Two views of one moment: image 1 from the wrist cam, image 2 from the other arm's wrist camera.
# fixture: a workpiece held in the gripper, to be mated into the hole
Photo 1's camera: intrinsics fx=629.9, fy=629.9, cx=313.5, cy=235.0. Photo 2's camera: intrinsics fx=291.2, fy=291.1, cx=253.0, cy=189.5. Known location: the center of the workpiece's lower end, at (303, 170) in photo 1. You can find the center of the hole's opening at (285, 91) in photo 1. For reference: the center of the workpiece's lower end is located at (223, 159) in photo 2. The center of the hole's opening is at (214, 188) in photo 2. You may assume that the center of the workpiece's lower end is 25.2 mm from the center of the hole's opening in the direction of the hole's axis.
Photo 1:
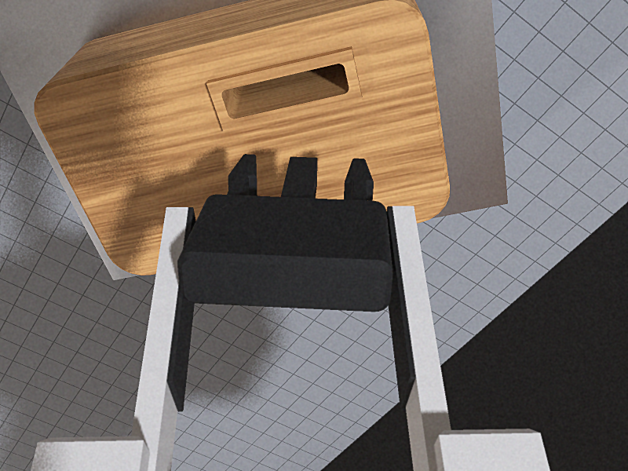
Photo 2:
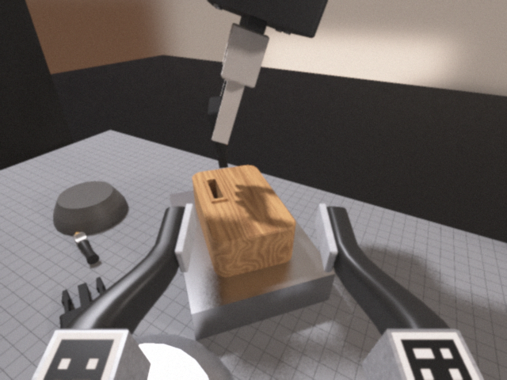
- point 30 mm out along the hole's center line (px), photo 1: (278, 145)
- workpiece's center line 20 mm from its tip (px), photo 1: (297, 209)
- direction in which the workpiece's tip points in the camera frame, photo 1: [0.05, -0.48, 0.87]
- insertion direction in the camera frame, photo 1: [0.01, -0.57, 0.82]
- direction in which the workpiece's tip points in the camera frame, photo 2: [0.08, 0.81, 0.59]
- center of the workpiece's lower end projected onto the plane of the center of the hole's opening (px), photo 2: (224, 184)
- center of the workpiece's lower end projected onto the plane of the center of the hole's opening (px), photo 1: (305, 124)
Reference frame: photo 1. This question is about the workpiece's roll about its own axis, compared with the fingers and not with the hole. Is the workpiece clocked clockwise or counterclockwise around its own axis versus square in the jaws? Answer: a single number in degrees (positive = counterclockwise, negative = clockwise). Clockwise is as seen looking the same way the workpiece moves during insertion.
0
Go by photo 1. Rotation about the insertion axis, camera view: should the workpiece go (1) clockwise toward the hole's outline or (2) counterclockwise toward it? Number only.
2
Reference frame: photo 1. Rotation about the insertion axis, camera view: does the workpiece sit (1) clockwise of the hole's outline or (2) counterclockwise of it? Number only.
1
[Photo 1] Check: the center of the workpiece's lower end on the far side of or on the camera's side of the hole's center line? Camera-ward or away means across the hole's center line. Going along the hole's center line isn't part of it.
far side
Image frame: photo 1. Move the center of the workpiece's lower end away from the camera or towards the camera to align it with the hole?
towards
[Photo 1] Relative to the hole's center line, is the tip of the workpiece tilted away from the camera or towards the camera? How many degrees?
6° away
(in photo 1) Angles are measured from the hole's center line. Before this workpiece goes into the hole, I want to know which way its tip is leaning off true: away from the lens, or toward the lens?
Away from the lens
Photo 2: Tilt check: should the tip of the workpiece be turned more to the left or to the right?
left
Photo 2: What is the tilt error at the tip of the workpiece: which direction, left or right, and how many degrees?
Right, 6°
